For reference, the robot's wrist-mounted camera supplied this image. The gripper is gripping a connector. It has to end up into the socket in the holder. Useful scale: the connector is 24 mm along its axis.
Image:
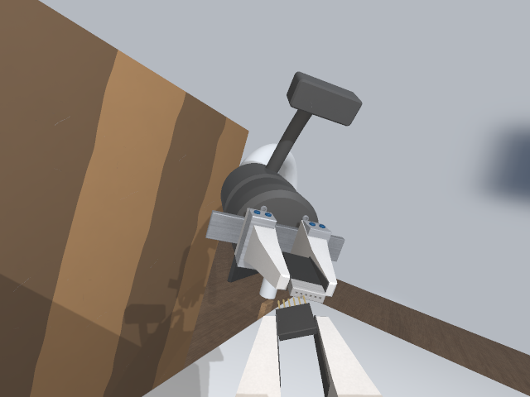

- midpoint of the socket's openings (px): [308, 295]
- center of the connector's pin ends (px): [291, 298]
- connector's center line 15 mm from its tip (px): [295, 319]
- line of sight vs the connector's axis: 36.2 deg
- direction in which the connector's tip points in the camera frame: [-0.03, -0.28, 0.96]
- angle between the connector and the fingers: 9.0 deg
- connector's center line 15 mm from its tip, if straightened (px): [295, 318]
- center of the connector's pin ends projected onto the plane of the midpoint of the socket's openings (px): [290, 296]

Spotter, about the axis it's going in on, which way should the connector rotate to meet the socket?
Clockwise

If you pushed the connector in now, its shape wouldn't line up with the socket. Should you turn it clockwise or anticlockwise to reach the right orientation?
Turn it clockwise.

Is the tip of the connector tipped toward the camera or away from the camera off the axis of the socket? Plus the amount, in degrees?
1.0 deg toward

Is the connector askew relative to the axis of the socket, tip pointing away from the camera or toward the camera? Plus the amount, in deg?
1.0 deg toward

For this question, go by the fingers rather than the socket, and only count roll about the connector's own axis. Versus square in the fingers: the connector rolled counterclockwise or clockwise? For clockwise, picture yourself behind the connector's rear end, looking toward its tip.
counterclockwise

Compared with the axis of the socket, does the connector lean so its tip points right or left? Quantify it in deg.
1.8 deg right
